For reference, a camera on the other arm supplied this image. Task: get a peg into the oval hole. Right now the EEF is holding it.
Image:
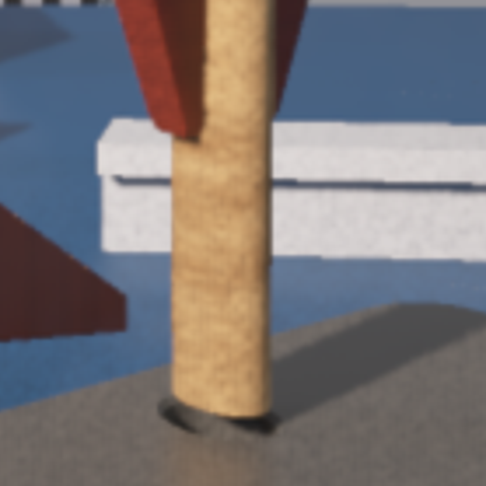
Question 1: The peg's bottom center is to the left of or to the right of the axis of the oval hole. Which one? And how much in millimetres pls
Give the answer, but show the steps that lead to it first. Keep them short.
Bottom at [220, 397], oval hole at [219, 416]
Gap along the axis ≈ 2.0 mm
Pushed straight in, it lands at [220, 417]
Its miss has a component of 0.9 px to the right
Scale that way ≈ 10.28 px/mm
Offset = 0.9 / 10.28 = 0.1 mm
So: Right, 0.1 mm
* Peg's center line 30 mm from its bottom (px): [221, 92]
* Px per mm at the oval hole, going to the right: 10.3
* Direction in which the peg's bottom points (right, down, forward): [0.01, 0.96, 0.27]
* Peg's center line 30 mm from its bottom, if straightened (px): [221, 92]
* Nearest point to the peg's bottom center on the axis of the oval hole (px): [219, 396]
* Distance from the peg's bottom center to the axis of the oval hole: 0.2 mm
